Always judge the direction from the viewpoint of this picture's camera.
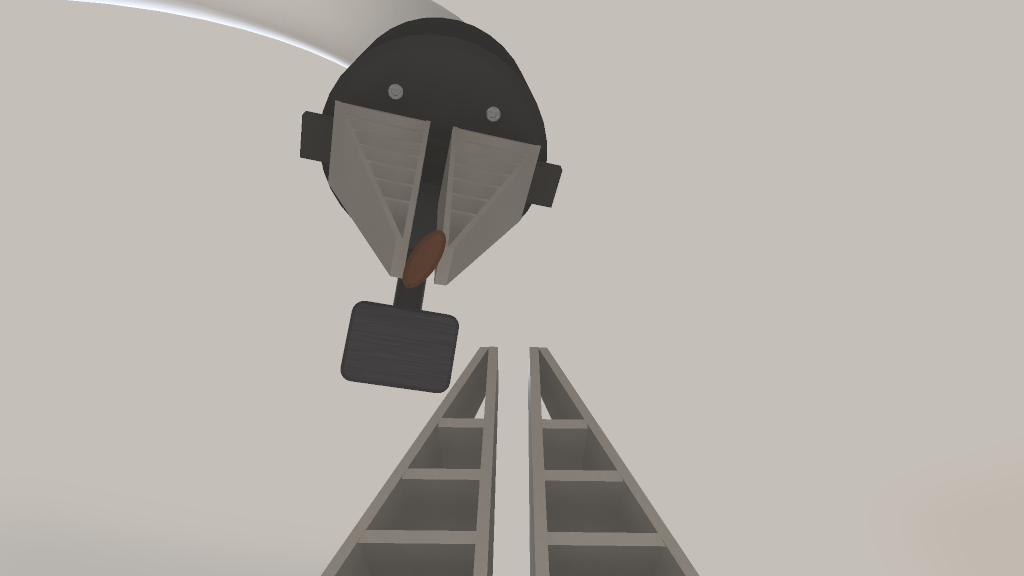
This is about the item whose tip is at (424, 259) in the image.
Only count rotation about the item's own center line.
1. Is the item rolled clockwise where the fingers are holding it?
Yes
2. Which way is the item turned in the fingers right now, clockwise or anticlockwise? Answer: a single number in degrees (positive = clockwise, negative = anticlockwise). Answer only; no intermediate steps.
23
